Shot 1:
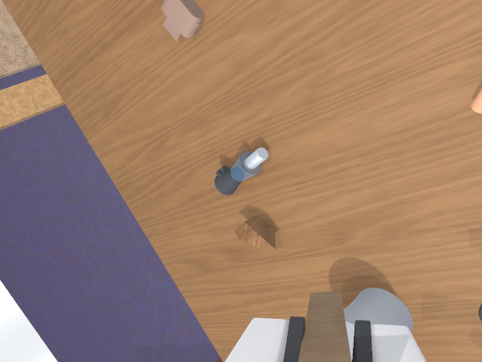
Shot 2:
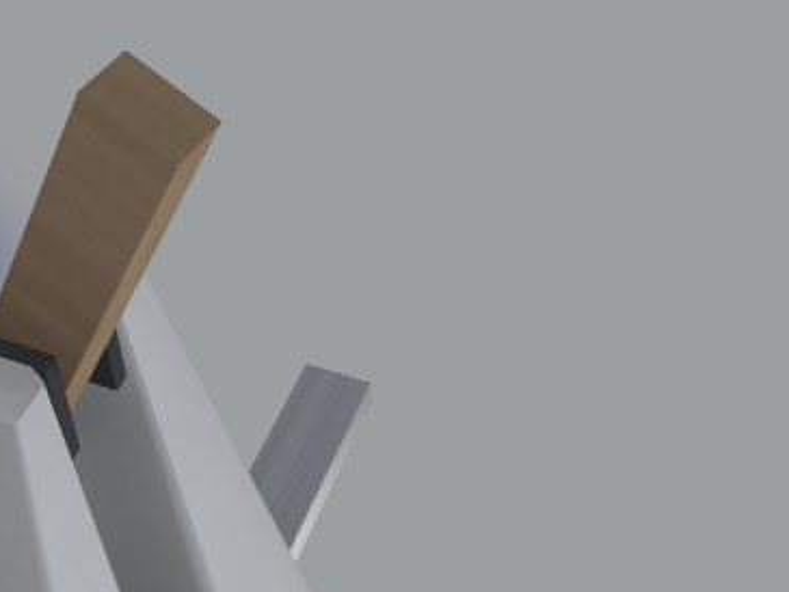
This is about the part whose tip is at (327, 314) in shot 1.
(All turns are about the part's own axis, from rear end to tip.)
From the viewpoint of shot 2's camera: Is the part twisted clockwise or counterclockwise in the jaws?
Clockwise

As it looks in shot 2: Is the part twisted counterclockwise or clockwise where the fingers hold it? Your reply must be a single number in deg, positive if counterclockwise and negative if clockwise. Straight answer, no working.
-7

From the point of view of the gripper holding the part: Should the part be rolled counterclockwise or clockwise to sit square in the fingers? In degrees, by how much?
Clockwise, 7 degrees
